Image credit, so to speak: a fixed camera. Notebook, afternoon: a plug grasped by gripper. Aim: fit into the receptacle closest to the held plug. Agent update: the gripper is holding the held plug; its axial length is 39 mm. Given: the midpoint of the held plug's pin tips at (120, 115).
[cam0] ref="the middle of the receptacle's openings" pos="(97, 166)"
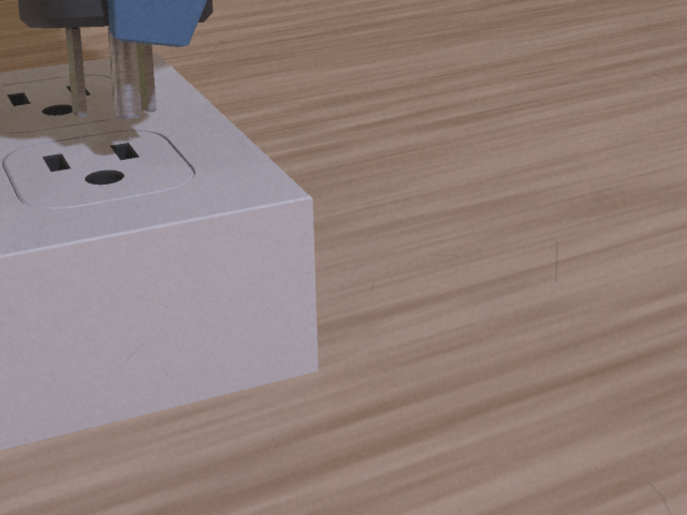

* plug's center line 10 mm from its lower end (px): (116, 59)
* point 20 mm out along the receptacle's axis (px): (84, 58)
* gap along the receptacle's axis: 9 mm
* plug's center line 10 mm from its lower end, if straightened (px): (114, 61)
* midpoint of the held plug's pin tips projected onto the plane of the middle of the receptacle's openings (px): (125, 159)
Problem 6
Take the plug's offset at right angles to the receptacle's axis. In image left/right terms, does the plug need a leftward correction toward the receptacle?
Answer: Yes
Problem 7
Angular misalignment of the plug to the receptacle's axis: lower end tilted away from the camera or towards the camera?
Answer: towards
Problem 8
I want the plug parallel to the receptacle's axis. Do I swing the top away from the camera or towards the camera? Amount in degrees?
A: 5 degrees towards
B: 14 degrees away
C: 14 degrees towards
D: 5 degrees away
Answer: C
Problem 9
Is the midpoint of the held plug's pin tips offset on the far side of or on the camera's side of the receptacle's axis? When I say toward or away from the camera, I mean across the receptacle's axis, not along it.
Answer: far side
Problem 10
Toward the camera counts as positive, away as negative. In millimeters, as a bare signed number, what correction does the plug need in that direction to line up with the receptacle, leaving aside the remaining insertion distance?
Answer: 2
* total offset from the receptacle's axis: 6 mm
